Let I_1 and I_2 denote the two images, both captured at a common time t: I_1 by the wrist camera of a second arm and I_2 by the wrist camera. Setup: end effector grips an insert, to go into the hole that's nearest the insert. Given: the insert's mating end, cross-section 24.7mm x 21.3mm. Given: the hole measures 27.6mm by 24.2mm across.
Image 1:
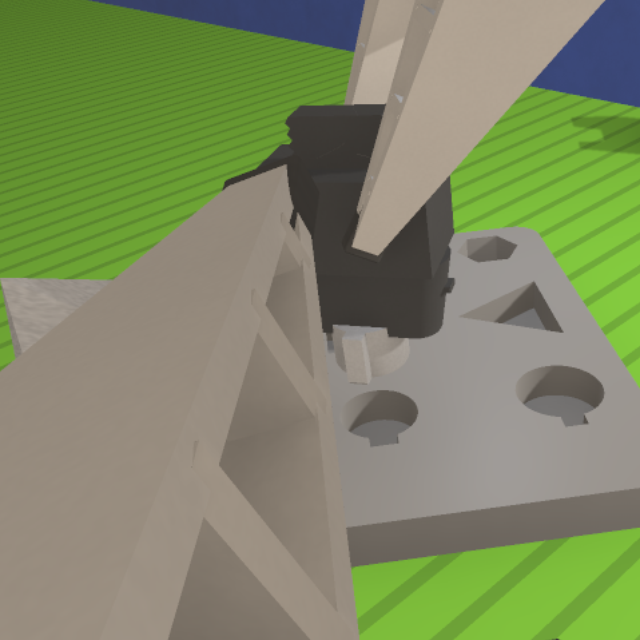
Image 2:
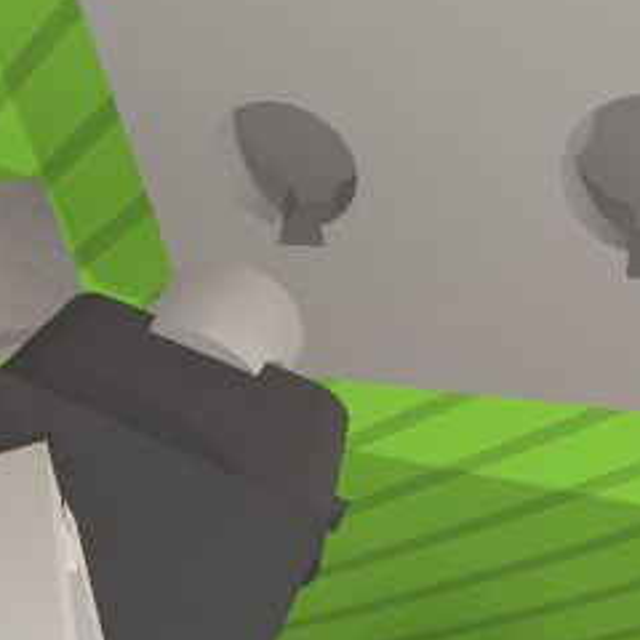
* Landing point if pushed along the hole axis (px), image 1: (379, 428)

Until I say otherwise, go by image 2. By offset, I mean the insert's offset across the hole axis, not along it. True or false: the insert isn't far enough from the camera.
False

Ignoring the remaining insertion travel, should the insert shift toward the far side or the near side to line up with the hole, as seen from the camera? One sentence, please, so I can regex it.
It should shift toward the near side.
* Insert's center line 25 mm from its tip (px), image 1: (362, 280)
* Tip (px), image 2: (236, 313)
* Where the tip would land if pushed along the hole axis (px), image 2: (288, 206)

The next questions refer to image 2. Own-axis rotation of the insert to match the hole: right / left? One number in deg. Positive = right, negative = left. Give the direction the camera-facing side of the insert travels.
-22.8

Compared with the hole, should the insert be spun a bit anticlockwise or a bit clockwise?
anticlockwise
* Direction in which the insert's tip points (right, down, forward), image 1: [0.11, 0.87, 0.48]
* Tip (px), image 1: (373, 357)

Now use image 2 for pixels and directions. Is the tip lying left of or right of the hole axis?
Right

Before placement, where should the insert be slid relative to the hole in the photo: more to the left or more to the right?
It should be slid more to the left.

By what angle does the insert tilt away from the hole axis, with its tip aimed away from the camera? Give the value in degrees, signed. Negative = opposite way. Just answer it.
-1.0
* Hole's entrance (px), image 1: (378, 413)
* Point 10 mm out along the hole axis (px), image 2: (262, 205)
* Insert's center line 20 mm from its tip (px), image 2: (180, 413)
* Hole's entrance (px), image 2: (282, 167)
